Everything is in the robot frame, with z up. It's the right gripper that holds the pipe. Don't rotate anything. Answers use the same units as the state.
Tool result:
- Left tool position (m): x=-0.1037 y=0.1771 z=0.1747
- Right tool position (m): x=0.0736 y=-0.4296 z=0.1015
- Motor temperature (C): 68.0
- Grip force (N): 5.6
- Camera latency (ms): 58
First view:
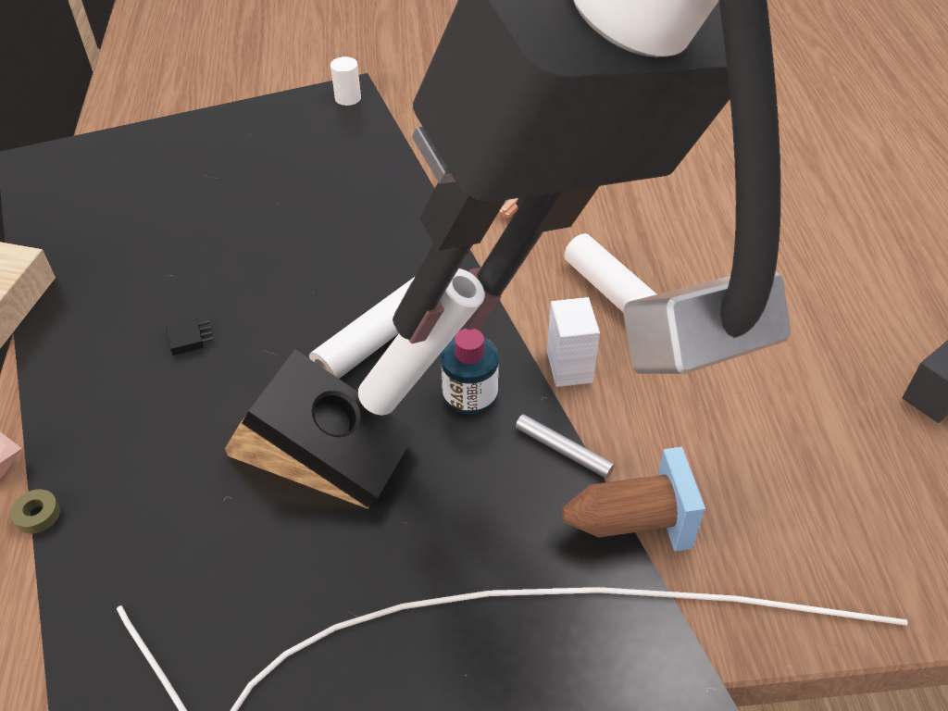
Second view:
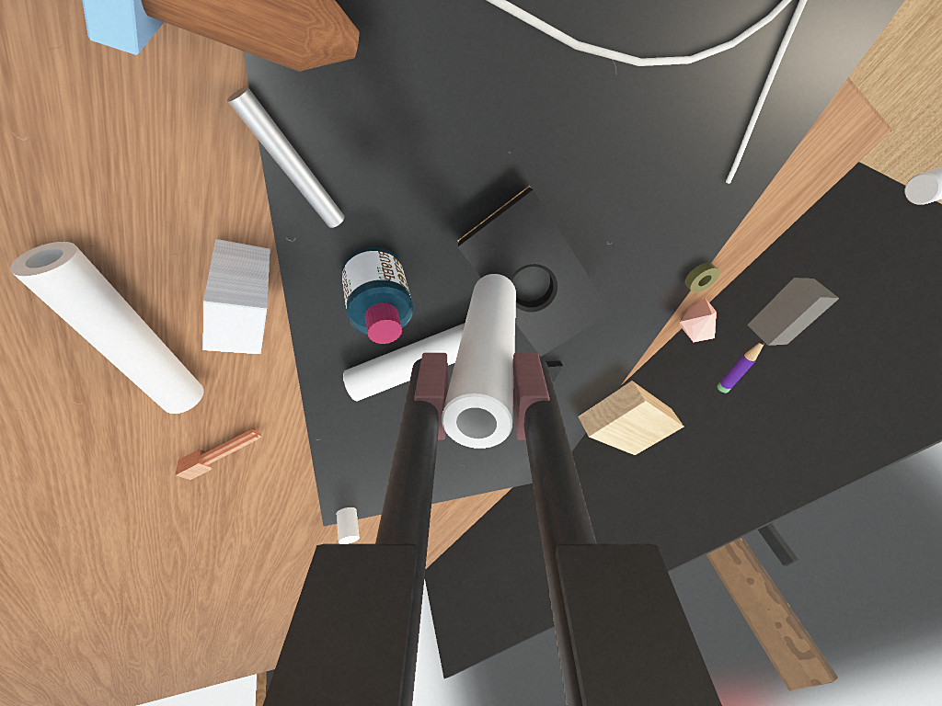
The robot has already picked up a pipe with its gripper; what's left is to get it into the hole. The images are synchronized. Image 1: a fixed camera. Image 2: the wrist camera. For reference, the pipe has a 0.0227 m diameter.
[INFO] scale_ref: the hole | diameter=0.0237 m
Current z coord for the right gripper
0.1015

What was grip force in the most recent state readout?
5.6 N

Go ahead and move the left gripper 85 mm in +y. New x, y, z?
x=-0.1037 y=0.2621 z=0.1747
